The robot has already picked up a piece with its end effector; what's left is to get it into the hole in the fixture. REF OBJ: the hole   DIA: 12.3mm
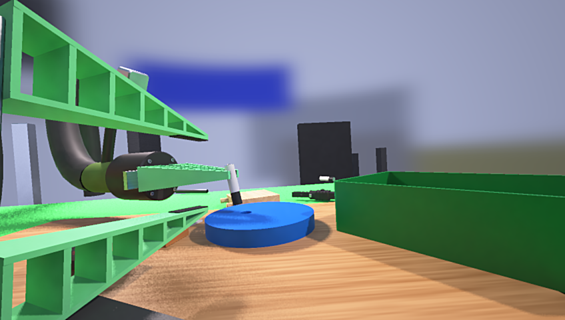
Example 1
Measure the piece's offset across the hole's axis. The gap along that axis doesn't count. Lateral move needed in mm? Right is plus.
8.0 mm
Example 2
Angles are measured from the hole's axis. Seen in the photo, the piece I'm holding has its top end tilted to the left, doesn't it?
Yes
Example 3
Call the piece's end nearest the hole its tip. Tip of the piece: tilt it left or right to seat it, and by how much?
Left by 9°
